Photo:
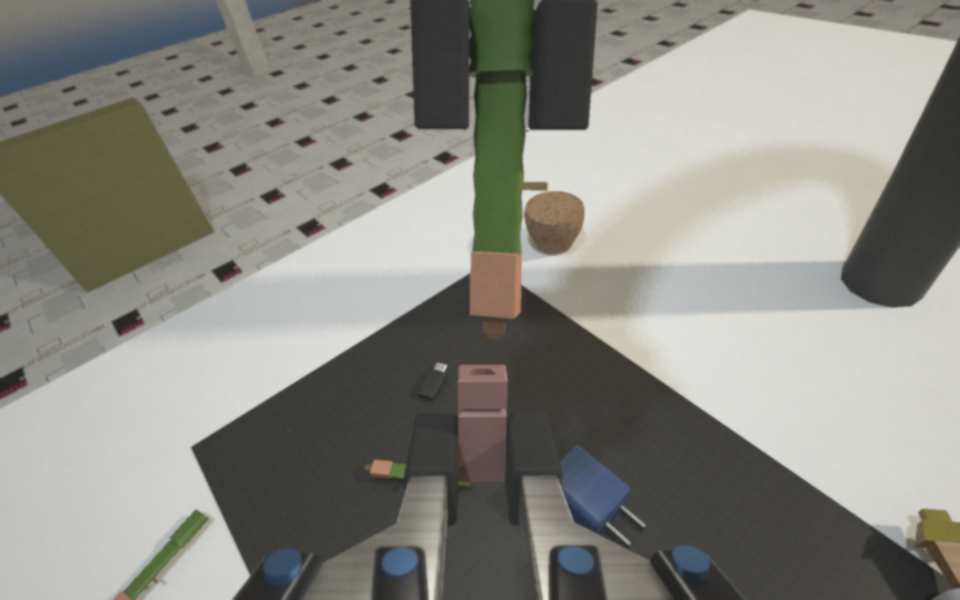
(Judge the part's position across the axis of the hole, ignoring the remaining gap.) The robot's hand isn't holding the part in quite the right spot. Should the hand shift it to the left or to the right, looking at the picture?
It should shift it to the left.

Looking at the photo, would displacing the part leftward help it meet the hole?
Yes

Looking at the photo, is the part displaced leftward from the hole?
No

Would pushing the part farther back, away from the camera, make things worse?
Yes

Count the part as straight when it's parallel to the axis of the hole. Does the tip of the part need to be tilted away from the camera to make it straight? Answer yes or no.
yes

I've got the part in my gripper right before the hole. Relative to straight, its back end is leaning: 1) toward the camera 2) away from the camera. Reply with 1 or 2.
2

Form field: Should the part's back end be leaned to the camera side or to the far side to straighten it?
The back end should be leaned 4° to the camera side.
